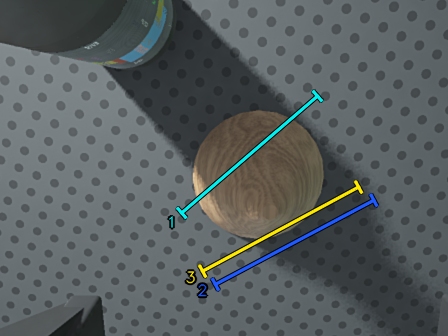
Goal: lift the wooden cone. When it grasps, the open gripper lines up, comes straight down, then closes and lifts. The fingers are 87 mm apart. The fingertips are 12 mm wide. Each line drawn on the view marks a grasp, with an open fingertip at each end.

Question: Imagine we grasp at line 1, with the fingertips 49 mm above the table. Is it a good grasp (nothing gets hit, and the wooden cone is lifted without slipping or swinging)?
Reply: No
